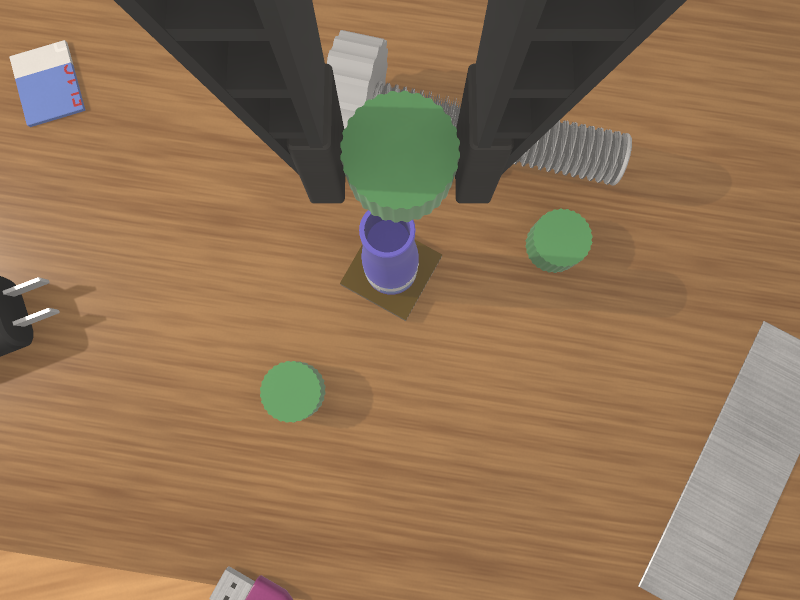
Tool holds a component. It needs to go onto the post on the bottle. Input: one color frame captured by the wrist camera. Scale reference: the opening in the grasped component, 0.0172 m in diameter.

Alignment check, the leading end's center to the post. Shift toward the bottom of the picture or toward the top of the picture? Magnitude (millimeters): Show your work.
Leading end at [400, 169], post at [387, 229]
Gap along the axis ≈ 43.9 mm
Pushed straight on, it lands at [400, 221]
Its miss has a component of 8.1 px toward the top of the picture
Scale that way ≈ 3.4 px/mm
Offset = 8.1 / 3.4 = 2.4 mm
Answer: Down, 2.4 mm
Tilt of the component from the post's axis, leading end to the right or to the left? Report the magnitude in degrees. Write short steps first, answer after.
Leading end at [400, 169]
10 mm back along its center line: [400, 156]
If it were straight, that would be at [400, 152]
The difference has a component of 0.1 px to the left
At about 5.08 px/mm, that's 0.1 / 5.08 = 0.0 mm
Its top leans asin(0.0 / 10) = 0° that way
Answer: 0°
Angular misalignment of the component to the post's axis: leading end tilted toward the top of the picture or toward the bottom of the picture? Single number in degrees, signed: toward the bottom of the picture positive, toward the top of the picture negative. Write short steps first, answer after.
Leading end at [400, 169]
10 mm back along its center line: [400, 156]
If it were straight, that would be at [400, 152]
The difference has a component of 3.8 px toward the bottom of the picture
At about 4.9 px/mm, that's 3.8 / 4.9 = 0.8 mm
Its top leans asin(0.8 / 10) = 5° that way, so its leading end points toward the top of the picture
Answer: -5
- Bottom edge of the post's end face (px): [387, 257]
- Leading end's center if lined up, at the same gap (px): [382, 180]
